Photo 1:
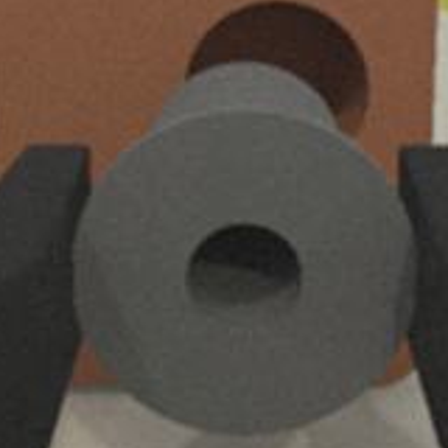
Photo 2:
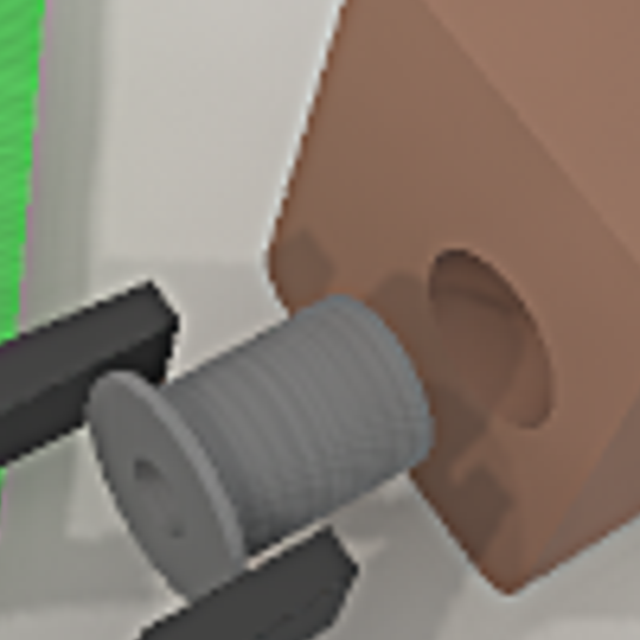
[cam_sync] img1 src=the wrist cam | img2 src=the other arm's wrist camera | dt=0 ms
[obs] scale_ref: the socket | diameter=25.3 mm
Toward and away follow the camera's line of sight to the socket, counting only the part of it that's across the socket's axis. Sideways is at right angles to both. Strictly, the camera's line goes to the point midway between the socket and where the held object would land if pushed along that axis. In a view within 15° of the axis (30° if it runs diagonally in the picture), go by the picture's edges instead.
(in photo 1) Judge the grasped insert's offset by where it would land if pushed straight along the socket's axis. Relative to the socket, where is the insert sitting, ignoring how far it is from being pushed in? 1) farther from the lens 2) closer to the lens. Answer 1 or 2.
1

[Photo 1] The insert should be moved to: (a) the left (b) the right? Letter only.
b
